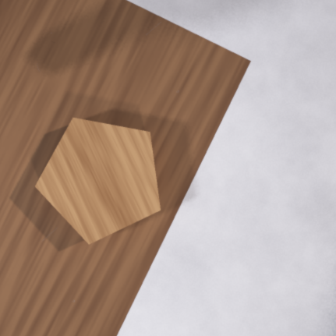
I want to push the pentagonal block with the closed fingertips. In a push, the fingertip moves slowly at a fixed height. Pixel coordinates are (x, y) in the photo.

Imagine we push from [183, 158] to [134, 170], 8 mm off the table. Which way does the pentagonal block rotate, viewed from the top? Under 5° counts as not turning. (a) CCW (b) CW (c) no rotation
c
